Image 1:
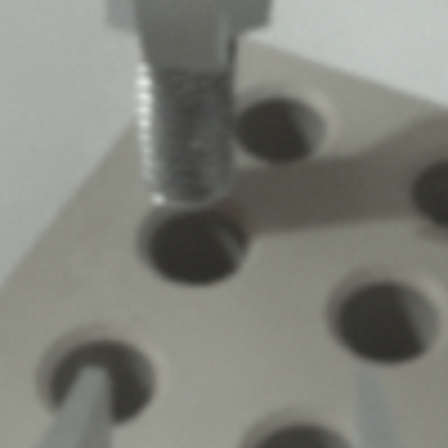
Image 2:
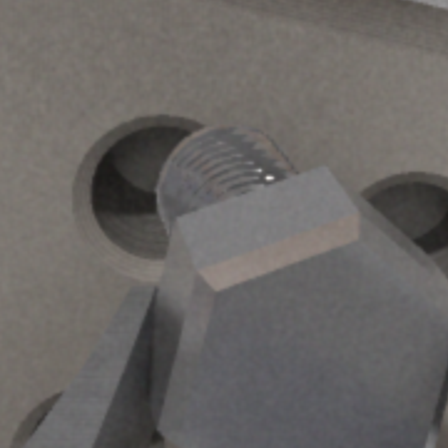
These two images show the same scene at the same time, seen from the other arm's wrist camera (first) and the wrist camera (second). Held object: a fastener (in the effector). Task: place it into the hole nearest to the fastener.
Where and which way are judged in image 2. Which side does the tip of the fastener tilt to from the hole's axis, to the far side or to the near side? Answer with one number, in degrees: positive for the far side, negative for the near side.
1.1

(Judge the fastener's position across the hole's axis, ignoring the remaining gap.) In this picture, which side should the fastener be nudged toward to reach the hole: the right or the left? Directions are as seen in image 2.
It should be nudged toward the left.

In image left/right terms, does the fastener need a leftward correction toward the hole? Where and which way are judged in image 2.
Yes

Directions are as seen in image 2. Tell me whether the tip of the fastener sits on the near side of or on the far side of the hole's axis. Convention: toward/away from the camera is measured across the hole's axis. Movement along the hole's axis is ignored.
near side

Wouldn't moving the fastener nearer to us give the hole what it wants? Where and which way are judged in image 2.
No

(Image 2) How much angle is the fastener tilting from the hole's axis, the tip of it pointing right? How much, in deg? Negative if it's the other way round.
-9.8

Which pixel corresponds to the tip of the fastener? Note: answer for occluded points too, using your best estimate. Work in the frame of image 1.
(187, 182)

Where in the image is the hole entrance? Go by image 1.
(197, 239)

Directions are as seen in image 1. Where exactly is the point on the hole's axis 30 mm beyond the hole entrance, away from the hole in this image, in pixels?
(190, 112)

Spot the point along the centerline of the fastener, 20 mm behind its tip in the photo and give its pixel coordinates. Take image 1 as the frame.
(187, 83)

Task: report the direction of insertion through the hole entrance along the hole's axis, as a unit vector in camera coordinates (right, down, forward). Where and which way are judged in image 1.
[-0.02, 0.72, 0.69]

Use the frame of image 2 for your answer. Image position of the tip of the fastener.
(224, 186)

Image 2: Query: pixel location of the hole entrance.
(161, 199)

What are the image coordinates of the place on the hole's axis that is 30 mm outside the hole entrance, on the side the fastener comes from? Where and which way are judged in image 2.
(148, 305)

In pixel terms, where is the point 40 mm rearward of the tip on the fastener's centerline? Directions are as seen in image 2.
(298, 331)

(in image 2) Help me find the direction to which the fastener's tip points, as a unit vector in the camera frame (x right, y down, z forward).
[-0.27, -0.20, 0.94]

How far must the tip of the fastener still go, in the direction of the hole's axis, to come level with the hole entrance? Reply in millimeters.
5.5 mm

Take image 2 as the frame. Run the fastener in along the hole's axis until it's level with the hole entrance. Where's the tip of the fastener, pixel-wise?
(224, 170)

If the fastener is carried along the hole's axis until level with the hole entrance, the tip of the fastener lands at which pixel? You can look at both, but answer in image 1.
(188, 203)
